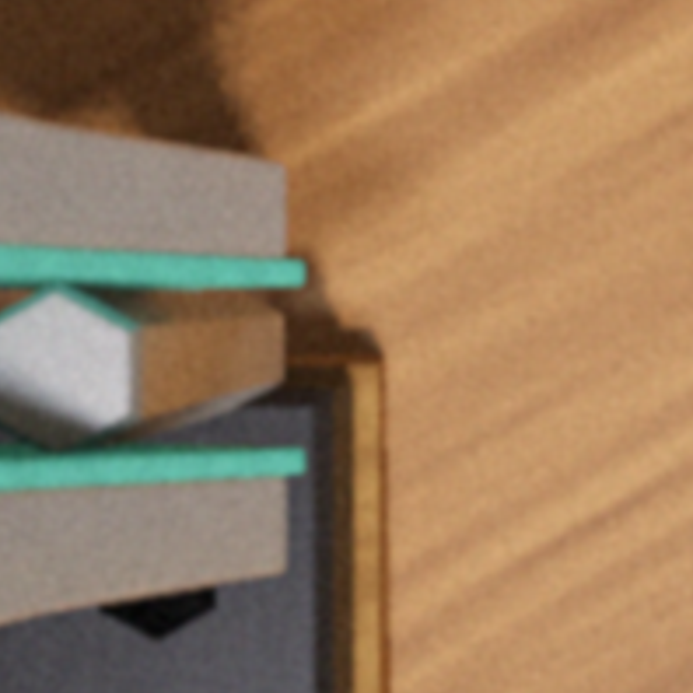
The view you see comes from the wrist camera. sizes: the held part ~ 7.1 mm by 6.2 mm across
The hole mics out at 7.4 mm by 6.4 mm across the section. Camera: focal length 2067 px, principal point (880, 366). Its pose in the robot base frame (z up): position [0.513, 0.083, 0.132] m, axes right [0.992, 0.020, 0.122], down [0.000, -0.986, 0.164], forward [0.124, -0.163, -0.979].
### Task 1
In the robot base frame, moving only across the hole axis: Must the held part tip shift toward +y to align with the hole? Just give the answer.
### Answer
no

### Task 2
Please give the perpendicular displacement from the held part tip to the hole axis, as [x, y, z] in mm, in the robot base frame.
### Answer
[-4.1, -12.6, 2.1]

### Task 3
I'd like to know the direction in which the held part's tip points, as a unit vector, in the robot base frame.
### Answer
[0.01, -0.12, -0.99]

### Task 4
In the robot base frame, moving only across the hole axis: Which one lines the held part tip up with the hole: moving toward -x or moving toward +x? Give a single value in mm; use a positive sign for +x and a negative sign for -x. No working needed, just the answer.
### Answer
-4.1

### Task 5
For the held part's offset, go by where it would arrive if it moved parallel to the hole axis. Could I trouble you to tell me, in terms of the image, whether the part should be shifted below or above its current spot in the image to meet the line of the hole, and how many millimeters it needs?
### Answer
Below, 12.8 mm

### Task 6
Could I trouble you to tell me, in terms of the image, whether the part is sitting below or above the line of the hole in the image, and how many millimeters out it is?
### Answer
Above, 12.8 mm

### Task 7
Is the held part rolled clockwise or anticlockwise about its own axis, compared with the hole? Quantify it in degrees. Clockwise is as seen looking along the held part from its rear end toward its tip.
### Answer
0.0°

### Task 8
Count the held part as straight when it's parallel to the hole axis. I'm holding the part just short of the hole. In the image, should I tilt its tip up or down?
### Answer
Down

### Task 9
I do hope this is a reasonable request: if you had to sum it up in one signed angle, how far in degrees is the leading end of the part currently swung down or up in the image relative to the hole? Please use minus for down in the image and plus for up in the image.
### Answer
+2.3°
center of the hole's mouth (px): (157, 576)
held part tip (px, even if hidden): (227, 346)
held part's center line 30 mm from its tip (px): (83, 369)
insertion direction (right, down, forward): [-0.12, 0.00, 0.99]

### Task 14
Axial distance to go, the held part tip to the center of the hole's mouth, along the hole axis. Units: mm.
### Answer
Hard to tell from nearly end-on: about 0 to 9 mm. A look from the side would help.
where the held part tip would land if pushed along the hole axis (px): (232, 346)
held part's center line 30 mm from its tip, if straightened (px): (87, 339)
